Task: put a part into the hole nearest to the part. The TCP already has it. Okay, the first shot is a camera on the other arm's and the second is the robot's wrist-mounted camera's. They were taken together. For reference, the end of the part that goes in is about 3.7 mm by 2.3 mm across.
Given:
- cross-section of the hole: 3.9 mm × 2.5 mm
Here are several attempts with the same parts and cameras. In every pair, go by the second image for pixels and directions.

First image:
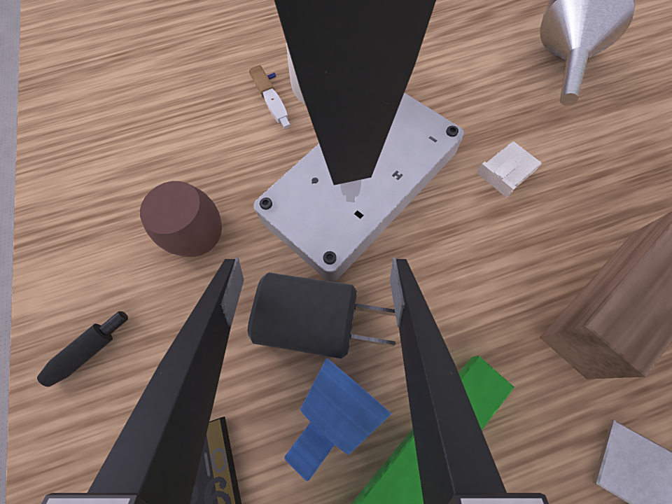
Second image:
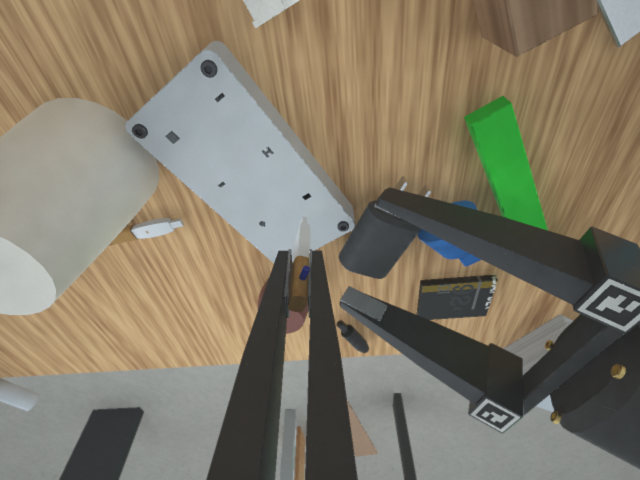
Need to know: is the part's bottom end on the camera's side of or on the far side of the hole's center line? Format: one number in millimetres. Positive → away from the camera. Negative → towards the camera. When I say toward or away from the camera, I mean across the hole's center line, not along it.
3.6
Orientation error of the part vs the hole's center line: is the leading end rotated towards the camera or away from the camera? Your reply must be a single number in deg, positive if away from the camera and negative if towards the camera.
1
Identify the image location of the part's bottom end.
(303, 219)
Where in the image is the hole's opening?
(306, 196)

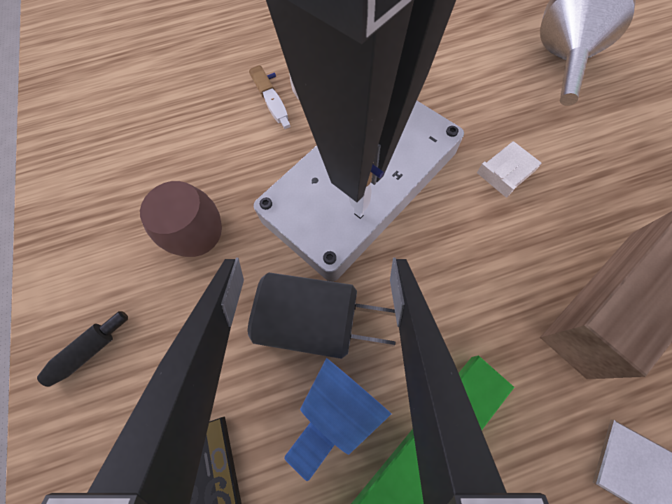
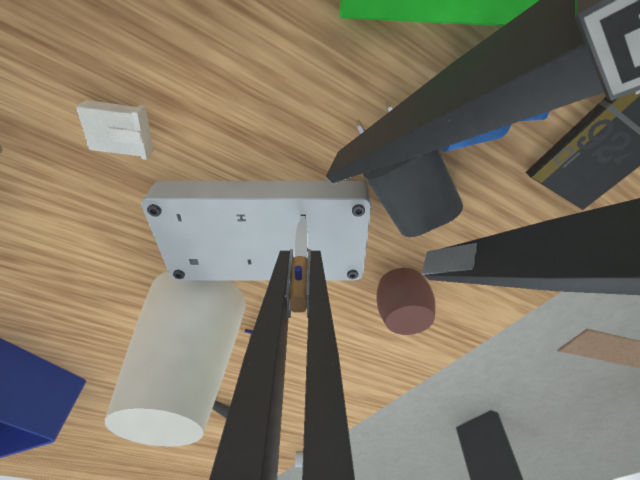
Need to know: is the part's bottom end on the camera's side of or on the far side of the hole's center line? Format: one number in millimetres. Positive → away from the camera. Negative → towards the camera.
0.0
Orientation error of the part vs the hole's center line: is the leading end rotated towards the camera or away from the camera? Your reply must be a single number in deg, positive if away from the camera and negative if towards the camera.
0
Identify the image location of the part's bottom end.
(303, 219)
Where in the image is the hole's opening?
(303, 217)

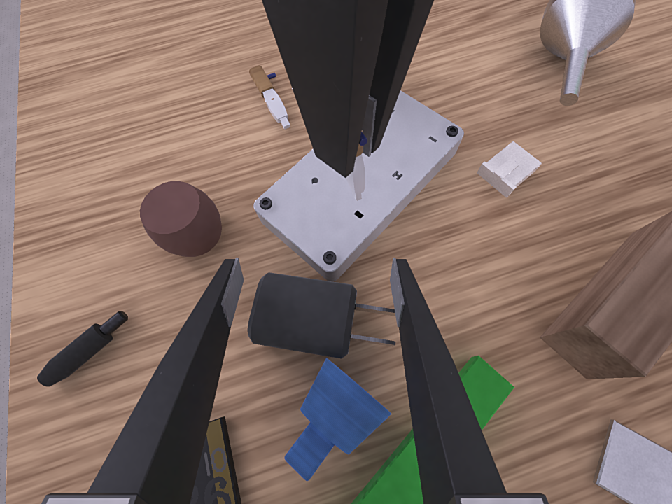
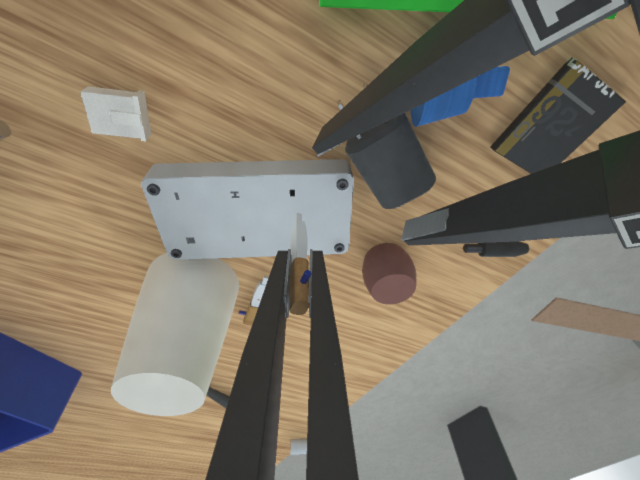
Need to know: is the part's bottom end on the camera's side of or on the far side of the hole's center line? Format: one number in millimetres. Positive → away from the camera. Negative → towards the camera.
-1.1
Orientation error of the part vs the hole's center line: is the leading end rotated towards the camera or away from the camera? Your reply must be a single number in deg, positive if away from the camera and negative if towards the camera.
-5
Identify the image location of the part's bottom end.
(298, 216)
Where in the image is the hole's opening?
(292, 193)
